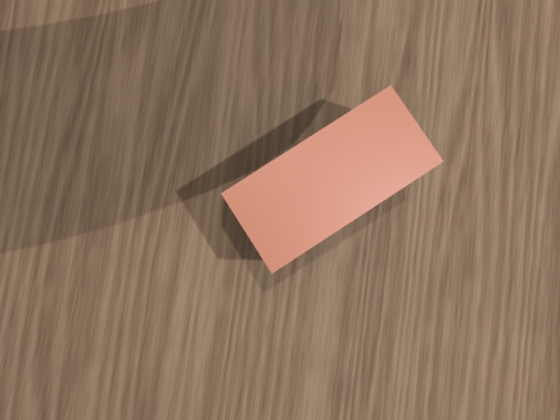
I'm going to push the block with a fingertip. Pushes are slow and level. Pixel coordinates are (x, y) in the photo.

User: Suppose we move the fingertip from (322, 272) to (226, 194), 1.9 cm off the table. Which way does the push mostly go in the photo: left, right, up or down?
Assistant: left

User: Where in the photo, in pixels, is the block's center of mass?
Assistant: (321, 181)

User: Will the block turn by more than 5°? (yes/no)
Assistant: yes
